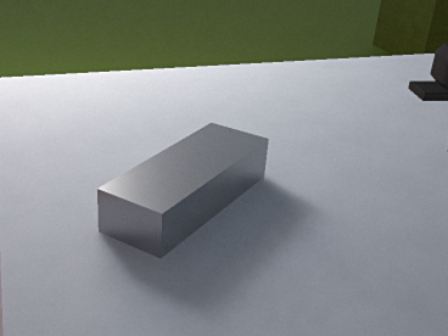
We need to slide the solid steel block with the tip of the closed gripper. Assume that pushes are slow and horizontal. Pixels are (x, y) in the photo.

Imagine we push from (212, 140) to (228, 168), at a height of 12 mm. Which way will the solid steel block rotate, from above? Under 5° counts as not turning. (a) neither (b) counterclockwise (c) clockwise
c
